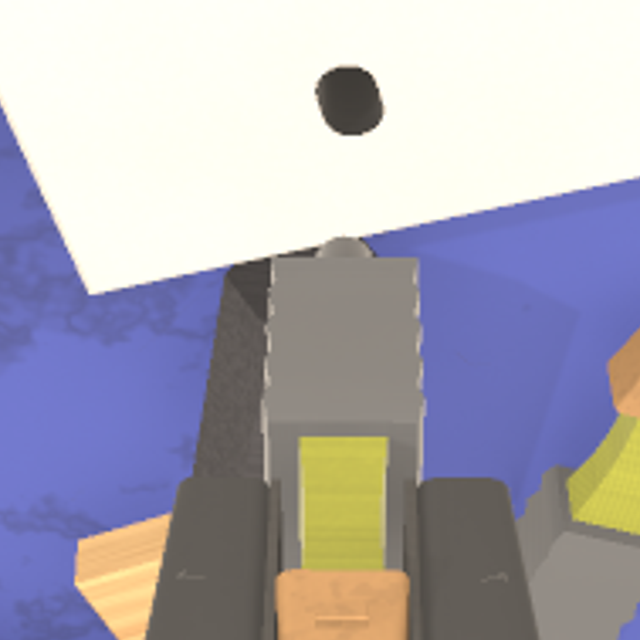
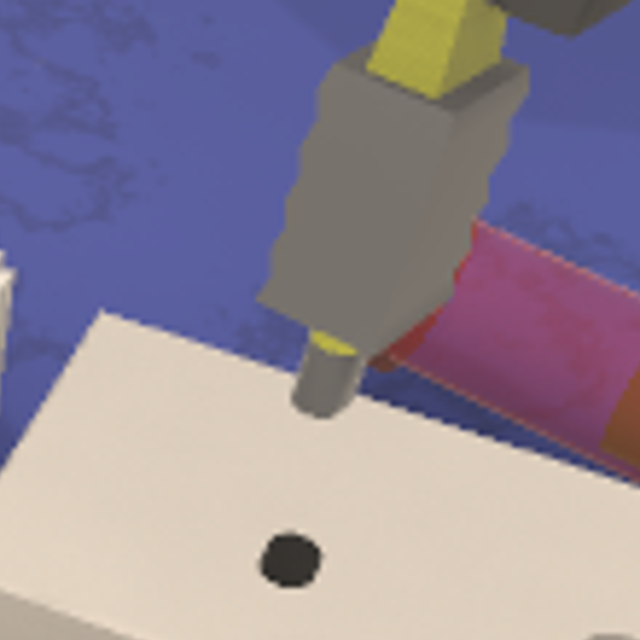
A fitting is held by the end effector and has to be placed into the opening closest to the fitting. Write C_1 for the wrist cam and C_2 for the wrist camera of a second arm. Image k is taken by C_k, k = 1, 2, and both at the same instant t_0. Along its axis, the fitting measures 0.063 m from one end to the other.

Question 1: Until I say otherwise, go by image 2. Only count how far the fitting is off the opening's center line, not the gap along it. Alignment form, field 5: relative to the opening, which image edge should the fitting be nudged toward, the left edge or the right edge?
Right edge
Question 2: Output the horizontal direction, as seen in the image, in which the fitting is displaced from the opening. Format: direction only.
left
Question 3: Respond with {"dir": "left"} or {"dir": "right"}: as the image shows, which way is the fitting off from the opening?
{"dir": "left"}
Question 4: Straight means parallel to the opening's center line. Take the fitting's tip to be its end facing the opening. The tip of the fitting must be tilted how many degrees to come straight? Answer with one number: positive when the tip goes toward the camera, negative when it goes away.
-9°
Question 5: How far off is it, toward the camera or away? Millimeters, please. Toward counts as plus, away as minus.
+1 mm
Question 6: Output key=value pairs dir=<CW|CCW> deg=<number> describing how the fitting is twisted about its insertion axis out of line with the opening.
dir=CW deg=15
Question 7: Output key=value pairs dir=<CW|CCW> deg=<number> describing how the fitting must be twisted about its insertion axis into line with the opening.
dir=CCW deg=15
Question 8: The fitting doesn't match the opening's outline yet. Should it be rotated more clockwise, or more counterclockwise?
It should be rotated more counterclockwise.
